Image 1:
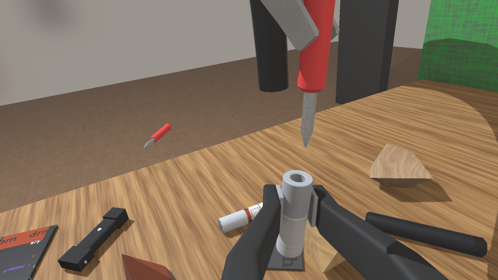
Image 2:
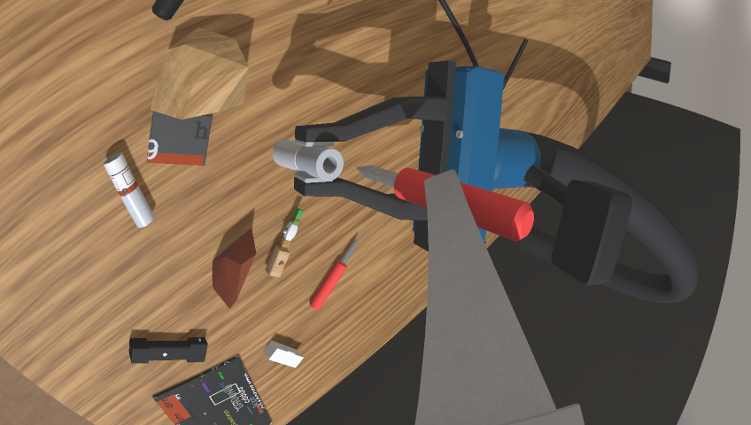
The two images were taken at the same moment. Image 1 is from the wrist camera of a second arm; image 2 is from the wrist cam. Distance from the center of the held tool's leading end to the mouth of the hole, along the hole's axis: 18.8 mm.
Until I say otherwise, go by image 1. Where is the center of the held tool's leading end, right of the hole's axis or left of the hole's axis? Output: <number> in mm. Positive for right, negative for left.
1.5
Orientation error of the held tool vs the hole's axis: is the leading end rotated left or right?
Right
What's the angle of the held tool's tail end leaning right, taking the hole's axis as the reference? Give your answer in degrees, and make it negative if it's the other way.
-2
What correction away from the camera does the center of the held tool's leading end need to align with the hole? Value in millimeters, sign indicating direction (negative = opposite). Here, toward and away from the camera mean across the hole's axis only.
1.0
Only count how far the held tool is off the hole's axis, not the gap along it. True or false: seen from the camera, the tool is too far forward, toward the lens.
True
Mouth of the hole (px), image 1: (298, 177)
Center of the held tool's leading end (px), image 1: (305, 147)
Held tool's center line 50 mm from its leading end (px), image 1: (315, 40)
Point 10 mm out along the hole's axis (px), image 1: (300, 161)
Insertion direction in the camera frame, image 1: [-0.03, 0.90, 0.44]
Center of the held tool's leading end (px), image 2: (356, 168)
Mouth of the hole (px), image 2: (330, 164)
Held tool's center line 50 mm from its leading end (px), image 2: (445, 196)
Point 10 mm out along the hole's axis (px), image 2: (342, 167)
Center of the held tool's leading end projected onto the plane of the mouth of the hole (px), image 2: (333, 162)
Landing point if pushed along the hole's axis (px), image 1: (301, 179)
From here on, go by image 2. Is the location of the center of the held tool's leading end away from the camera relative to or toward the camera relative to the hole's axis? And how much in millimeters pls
Away, 1.0 mm
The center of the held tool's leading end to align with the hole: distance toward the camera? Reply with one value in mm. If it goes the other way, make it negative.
1.0
